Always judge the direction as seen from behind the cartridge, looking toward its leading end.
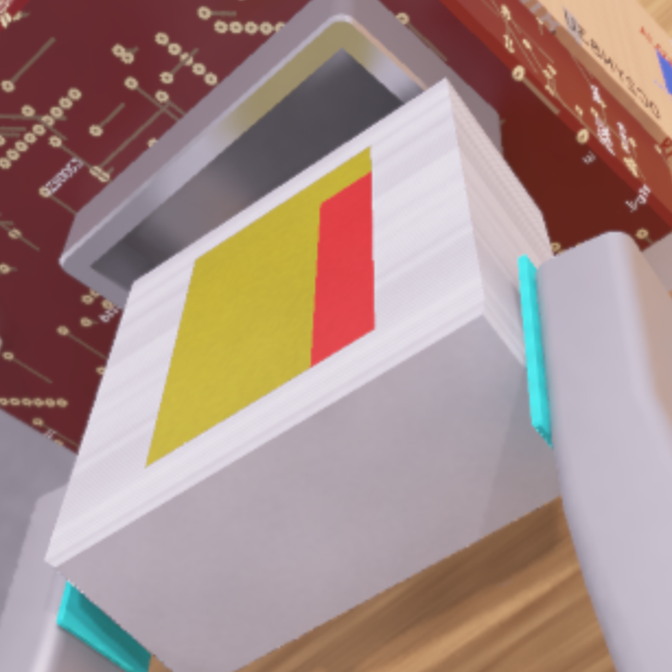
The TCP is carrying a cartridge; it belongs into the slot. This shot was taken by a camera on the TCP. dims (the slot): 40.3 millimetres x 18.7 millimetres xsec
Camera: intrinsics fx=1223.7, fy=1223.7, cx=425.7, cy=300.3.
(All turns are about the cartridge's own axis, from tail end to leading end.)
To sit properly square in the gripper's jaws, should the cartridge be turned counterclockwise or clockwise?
Clockwise
